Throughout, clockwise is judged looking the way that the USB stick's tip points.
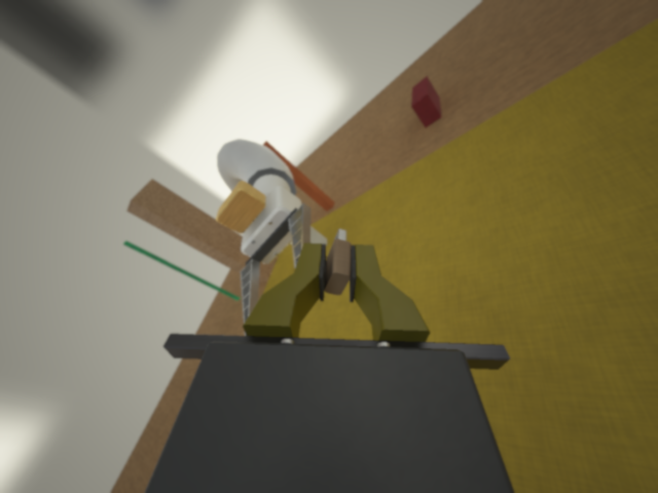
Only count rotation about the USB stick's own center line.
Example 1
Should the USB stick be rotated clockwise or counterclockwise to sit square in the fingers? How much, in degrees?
Counterclockwise, 17°
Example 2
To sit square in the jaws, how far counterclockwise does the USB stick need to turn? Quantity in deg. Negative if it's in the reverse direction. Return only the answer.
+17
